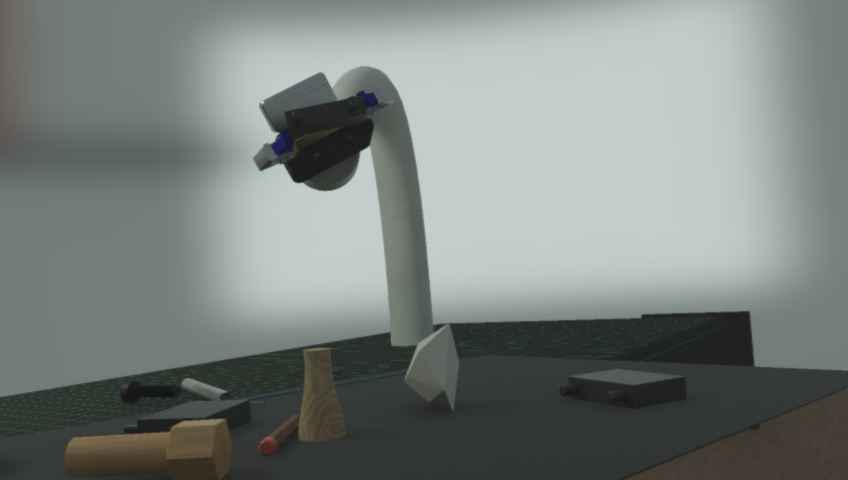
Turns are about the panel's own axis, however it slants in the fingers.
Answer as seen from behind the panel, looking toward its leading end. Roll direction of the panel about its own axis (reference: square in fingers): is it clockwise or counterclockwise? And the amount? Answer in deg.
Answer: Counterclockwise, 16 deg
